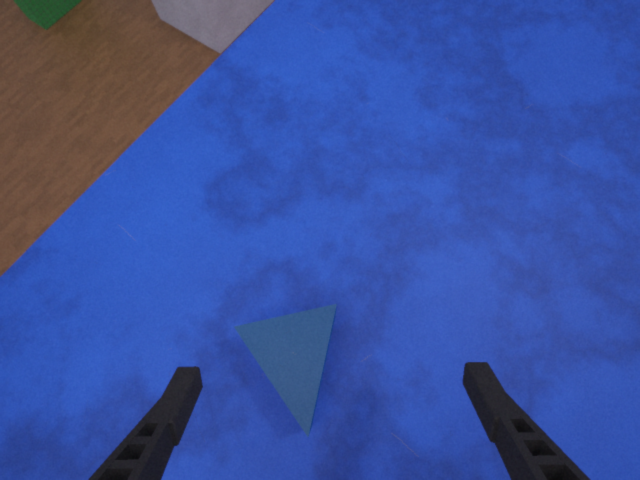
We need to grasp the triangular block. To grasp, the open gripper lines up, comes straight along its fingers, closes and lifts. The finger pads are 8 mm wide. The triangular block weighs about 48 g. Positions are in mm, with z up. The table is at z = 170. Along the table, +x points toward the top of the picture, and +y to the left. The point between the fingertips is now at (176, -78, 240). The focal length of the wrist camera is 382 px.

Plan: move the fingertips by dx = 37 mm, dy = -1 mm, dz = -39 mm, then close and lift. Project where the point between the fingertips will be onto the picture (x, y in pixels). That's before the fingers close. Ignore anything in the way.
(331, 300)

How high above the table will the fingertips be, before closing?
31 mm

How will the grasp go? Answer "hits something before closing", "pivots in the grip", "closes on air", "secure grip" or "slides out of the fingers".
slides out of the fingers

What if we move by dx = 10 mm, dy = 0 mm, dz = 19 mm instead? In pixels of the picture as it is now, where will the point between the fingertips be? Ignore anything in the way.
(331, 345)

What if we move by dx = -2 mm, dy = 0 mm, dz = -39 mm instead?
(331, 379)
